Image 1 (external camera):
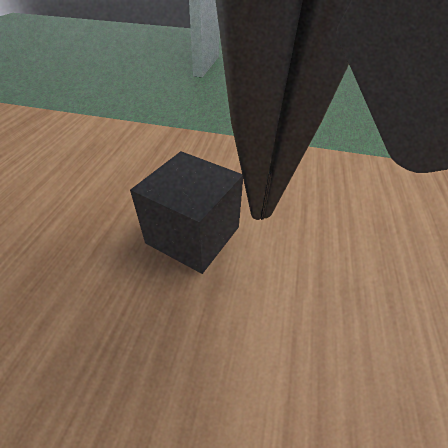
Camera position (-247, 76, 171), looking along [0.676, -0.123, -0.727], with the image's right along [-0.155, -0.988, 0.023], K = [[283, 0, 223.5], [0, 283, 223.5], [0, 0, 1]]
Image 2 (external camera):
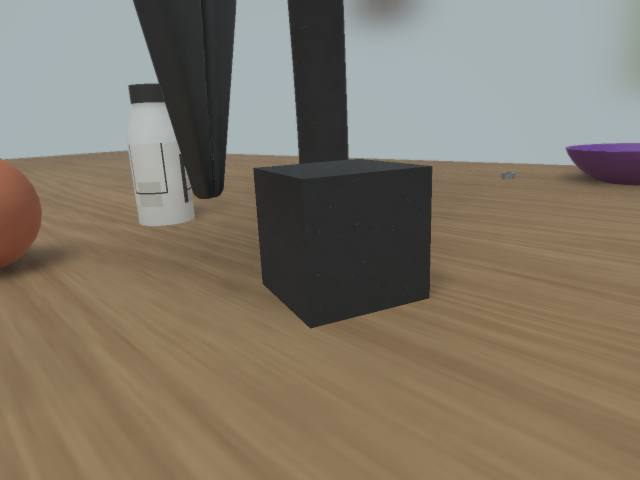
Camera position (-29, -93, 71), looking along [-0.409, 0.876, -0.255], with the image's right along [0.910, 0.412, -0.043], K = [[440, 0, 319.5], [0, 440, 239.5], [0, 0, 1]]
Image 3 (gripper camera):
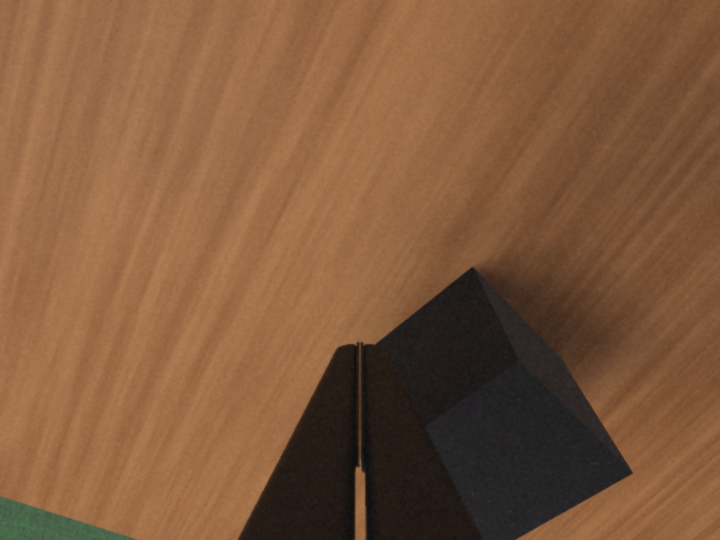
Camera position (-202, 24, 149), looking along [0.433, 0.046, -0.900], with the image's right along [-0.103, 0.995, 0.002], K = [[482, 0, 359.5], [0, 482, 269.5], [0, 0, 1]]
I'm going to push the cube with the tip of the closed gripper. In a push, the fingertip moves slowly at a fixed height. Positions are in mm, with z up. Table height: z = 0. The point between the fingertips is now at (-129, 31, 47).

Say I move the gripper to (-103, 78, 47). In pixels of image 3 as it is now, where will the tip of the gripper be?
(513, 440)

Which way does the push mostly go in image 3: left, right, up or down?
right

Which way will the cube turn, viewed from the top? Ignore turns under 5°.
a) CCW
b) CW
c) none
b
